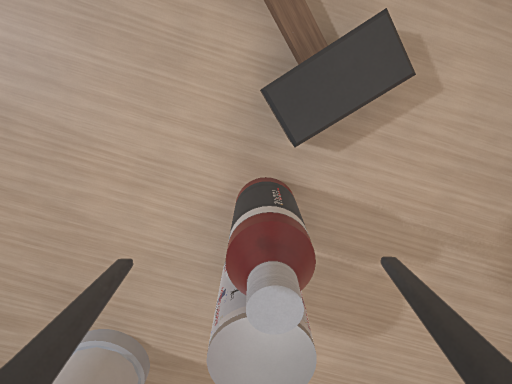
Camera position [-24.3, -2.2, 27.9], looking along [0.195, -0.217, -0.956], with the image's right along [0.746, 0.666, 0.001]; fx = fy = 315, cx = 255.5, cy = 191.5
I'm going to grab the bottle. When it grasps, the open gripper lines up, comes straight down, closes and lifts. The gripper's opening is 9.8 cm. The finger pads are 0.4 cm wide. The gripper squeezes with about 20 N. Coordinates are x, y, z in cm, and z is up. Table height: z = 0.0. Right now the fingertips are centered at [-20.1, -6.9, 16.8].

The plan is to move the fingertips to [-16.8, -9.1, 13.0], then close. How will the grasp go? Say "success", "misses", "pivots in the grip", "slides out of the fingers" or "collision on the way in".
success

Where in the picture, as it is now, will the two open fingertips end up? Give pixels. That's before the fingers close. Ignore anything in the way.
[183, 289] and [362, 287]

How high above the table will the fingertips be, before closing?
13.0 cm
